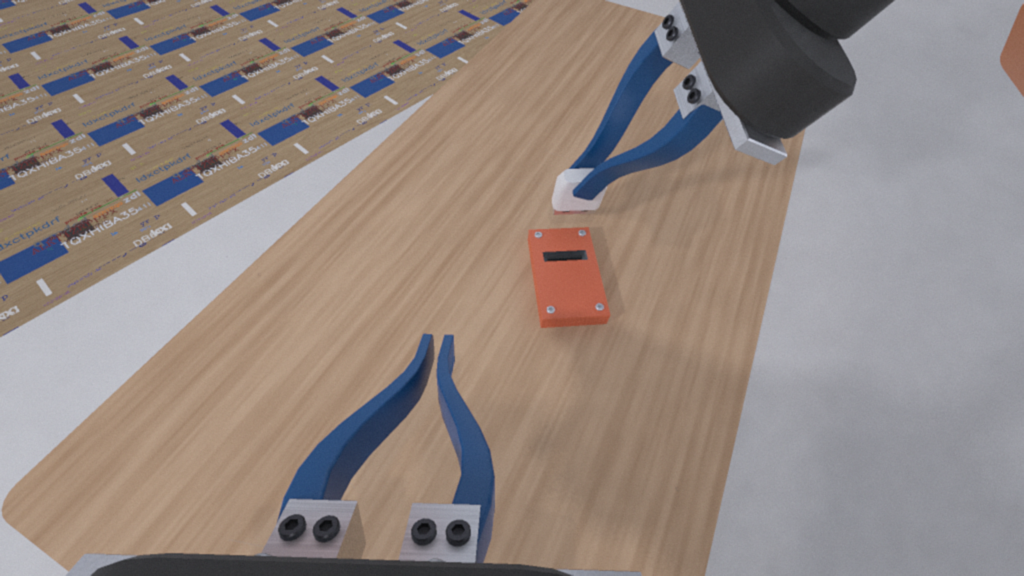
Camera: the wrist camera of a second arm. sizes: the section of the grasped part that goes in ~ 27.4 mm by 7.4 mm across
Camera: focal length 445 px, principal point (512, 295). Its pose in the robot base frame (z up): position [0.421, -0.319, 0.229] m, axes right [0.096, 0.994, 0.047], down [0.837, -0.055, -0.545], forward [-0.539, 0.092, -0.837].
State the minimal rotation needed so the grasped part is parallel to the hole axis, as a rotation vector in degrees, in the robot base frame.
[0, -9, 0]
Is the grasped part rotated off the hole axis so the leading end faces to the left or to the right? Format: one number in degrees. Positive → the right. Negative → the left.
-3
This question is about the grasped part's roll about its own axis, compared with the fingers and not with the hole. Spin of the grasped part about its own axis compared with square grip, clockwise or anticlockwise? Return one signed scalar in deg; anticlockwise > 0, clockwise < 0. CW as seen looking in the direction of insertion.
0
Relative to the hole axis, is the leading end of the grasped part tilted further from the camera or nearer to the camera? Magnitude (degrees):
Further, 8 deg
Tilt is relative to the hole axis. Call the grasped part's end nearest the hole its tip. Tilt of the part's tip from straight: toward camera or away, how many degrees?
Away, 8°
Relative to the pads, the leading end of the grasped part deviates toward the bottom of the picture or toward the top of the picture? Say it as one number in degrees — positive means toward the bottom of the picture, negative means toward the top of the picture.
0
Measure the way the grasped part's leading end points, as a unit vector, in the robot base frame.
[-0.15, -0.01, -0.99]
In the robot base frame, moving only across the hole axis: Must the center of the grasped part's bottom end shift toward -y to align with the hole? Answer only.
Yes
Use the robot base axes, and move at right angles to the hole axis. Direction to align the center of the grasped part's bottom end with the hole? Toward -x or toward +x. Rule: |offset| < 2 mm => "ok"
+x
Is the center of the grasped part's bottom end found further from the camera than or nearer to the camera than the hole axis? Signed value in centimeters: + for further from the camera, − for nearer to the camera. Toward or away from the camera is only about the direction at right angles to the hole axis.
3.1
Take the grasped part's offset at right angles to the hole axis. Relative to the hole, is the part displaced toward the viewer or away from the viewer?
Away from the viewer
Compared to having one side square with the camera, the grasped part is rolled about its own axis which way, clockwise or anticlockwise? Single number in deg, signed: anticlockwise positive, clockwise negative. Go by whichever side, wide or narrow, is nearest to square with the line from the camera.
23
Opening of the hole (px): (565, 255)
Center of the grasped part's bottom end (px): (573, 209)
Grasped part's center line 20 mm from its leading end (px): (579, 190)
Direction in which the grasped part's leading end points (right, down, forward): [-0.07, 0.41, 0.91]
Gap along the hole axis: 0.9 cm
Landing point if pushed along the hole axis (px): (571, 219)
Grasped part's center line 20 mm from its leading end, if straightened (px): (578, 186)
